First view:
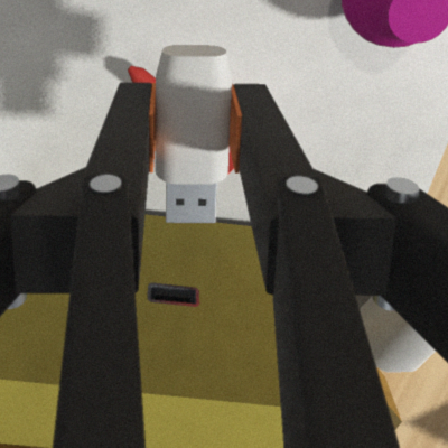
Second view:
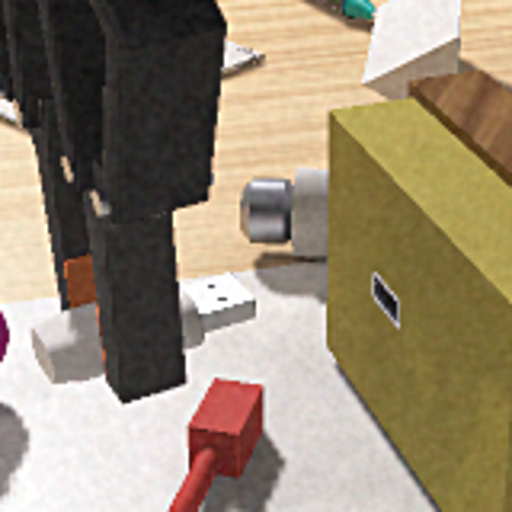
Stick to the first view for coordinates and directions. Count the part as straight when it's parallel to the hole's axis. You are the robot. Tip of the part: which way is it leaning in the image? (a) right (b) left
a

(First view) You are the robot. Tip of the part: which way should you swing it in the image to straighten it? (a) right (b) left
b

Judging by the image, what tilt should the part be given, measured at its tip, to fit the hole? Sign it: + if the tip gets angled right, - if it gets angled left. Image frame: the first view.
-7°

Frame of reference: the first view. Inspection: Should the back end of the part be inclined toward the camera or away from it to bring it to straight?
The back end should be inclined 2° toward the camera.

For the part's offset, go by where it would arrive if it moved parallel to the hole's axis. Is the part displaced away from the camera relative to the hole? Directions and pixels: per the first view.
No

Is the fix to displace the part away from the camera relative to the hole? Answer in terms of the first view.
Yes

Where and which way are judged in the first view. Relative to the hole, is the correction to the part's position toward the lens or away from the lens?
Away from the lens

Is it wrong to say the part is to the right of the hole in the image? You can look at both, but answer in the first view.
No
